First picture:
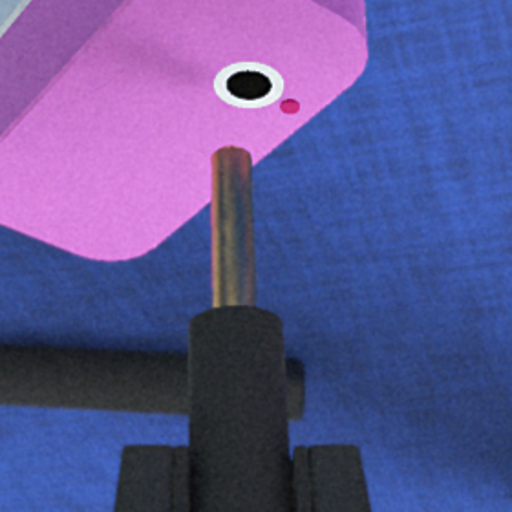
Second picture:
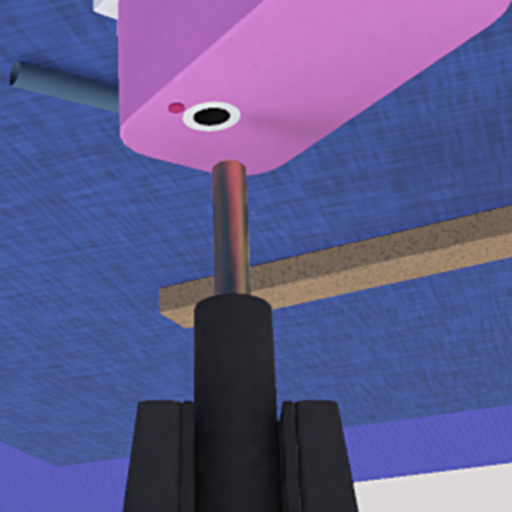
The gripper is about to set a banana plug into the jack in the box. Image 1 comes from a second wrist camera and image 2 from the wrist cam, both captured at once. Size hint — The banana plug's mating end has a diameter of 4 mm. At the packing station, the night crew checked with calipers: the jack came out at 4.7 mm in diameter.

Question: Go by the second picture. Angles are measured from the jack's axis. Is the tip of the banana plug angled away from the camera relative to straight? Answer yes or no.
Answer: yes
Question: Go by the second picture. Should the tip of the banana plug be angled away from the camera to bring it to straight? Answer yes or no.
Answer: no
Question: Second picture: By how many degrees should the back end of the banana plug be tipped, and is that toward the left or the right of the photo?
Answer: 3°, toward the right.
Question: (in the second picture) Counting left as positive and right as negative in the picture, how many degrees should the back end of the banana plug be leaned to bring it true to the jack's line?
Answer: -3°
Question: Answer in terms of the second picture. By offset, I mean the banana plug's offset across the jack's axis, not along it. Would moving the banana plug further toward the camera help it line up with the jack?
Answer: No
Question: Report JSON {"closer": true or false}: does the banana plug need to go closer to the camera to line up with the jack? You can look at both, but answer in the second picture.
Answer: {"closer": false}
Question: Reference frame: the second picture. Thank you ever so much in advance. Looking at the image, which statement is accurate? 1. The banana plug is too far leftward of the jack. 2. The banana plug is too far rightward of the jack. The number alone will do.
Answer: 2
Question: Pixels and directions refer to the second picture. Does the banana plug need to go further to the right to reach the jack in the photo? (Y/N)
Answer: N
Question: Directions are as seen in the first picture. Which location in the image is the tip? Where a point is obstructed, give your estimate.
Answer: [231, 152]
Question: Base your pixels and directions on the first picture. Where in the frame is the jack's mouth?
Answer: [248, 85]
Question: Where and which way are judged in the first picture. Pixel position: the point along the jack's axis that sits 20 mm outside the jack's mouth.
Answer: [244, 254]
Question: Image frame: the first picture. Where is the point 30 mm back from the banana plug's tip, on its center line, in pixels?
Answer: [239, 464]
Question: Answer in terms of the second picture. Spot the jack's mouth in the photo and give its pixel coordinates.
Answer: [211, 116]
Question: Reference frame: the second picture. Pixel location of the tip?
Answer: [229, 165]
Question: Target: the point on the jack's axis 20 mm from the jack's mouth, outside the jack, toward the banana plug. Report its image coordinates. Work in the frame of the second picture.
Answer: [223, 272]
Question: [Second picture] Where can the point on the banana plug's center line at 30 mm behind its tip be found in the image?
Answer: [235, 425]
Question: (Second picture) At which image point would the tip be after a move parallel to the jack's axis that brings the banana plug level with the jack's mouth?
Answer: [224, 109]
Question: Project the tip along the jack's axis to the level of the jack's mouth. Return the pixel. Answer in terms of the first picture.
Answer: [233, 93]
